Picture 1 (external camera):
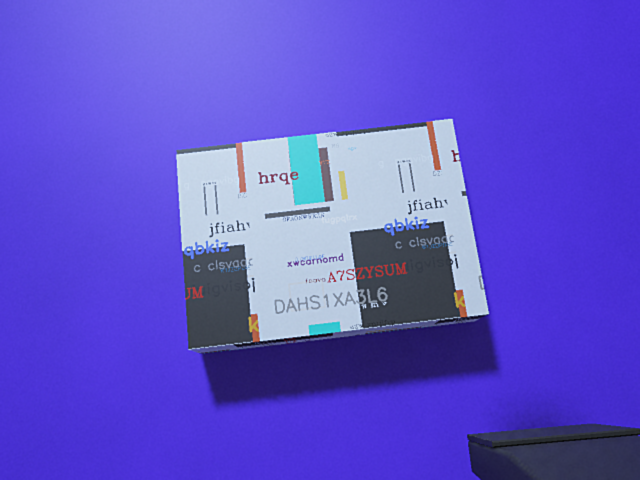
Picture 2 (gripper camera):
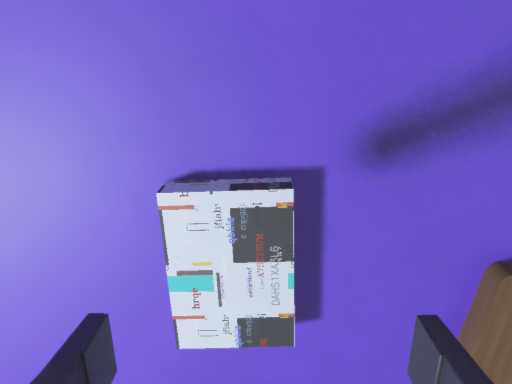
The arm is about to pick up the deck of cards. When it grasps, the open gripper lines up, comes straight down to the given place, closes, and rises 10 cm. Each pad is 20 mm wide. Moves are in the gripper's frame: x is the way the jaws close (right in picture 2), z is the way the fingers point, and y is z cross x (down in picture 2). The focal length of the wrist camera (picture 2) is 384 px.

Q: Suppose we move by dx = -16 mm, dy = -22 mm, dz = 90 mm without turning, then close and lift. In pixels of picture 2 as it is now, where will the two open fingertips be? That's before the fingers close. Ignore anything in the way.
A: (142, 174) and (315, 174)

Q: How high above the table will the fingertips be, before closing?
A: 7 mm

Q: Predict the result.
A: It's held firmly, and lifts cleanly.

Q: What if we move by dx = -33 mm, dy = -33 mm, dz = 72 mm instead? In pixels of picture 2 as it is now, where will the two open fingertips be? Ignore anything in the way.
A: (87, 162) and (281, 162)

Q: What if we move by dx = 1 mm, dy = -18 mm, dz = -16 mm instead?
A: (82, 325) and (451, 327)

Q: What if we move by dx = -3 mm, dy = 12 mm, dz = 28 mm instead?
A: (137, 313) and (369, 314)

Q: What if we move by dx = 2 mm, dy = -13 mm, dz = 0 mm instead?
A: (112, 304) and (423, 305)
